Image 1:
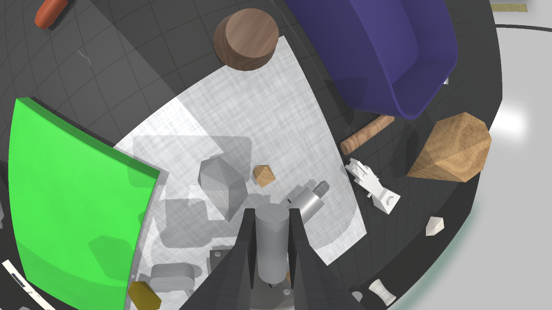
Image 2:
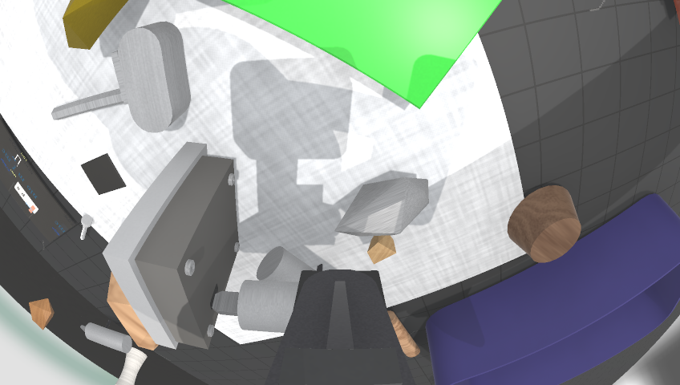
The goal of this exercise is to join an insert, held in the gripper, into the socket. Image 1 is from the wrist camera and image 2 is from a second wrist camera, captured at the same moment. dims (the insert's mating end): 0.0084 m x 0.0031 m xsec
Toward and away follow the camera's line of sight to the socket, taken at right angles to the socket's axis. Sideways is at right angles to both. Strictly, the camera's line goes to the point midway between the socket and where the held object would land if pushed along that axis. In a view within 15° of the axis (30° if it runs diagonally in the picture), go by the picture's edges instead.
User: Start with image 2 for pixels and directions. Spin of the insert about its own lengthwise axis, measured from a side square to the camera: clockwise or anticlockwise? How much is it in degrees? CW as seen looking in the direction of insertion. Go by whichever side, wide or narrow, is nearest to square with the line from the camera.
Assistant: 25° clockwise
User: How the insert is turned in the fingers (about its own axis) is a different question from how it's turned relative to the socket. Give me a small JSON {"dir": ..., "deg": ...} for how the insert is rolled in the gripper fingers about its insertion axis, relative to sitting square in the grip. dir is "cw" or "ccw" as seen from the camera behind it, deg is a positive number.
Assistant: {"dir": "ccw", "deg": 27}
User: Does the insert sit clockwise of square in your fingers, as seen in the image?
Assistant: No
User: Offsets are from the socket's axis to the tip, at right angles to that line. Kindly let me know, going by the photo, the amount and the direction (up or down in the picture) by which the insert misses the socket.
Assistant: Down, 2 mm
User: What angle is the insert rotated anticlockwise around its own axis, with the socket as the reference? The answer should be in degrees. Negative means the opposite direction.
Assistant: 7
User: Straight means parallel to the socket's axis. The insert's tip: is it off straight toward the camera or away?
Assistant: Away, by 7°.
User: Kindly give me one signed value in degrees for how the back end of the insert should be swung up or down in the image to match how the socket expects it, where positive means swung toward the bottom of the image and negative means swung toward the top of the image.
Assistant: +5°
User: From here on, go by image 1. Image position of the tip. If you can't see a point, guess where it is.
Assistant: [272, 283]
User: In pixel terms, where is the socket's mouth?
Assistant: [271, 281]
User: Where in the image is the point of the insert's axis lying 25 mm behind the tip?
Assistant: [272, 258]
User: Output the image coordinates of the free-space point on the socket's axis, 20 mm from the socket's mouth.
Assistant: [276, 261]
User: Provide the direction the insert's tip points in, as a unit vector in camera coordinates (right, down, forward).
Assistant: [0.00, 0.96, 0.28]
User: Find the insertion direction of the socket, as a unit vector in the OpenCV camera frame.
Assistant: [-0.15, 0.96, 0.24]
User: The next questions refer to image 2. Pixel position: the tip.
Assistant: [214, 301]
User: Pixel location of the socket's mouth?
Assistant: [214, 296]
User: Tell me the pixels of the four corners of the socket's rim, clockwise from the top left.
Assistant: [216, 283], [218, 289], [211, 310], [209, 303]
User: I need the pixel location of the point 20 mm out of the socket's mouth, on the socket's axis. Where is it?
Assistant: [266, 305]
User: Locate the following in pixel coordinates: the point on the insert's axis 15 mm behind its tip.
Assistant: [253, 305]
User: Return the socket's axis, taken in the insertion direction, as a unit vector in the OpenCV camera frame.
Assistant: [-0.99, -0.13, -0.08]
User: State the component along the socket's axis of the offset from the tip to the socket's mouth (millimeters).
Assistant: 1
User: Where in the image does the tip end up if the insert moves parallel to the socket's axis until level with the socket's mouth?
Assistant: [212, 301]
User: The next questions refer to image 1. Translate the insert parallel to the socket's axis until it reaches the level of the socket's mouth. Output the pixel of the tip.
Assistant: [271, 284]
